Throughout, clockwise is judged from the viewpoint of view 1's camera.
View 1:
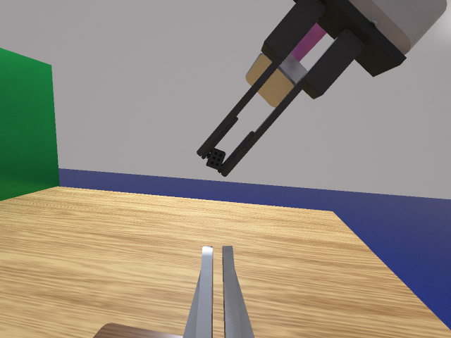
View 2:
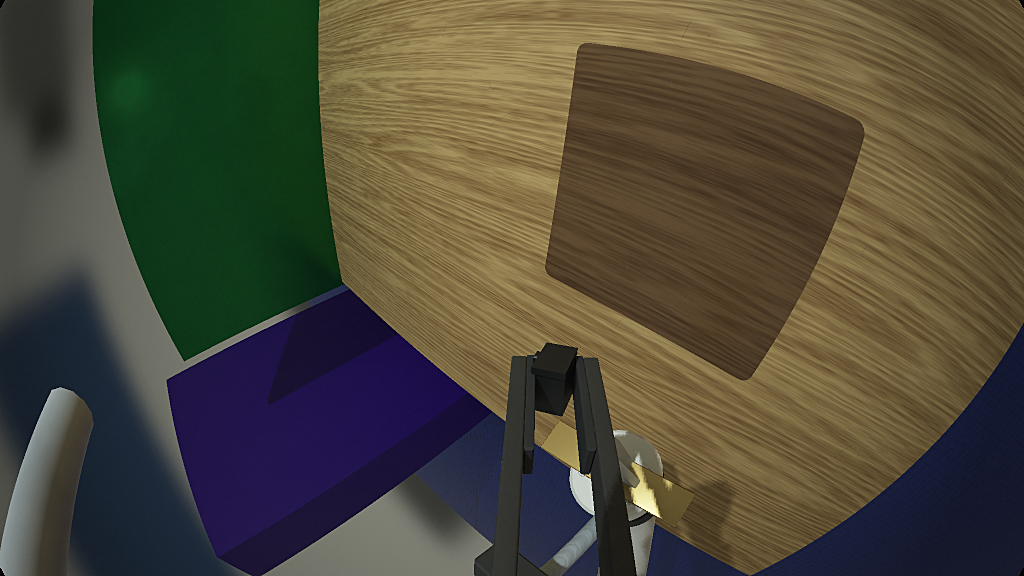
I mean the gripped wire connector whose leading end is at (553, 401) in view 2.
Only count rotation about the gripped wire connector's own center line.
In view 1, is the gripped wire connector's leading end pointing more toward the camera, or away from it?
Toward
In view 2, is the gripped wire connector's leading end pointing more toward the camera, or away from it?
Away
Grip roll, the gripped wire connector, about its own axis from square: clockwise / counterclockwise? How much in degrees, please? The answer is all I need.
20 degrees counterclockwise
